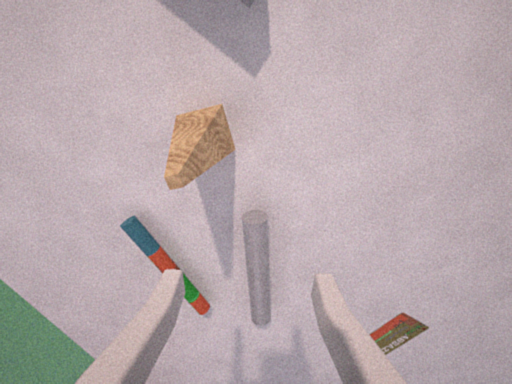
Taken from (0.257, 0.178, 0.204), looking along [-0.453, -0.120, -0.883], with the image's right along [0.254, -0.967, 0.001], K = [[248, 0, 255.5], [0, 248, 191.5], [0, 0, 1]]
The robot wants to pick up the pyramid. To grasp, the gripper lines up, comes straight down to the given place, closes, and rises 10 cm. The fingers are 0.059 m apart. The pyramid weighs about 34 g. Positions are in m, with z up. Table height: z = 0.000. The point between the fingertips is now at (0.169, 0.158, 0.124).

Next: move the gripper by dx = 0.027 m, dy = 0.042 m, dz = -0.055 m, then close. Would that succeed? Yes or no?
Yes

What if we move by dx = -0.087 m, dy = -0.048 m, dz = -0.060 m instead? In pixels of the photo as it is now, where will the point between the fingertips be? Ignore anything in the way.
(280, 308)

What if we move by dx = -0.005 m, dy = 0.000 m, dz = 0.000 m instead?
(245, 291)

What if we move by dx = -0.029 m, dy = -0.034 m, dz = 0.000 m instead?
(298, 333)

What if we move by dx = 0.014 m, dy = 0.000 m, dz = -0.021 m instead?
(256, 231)
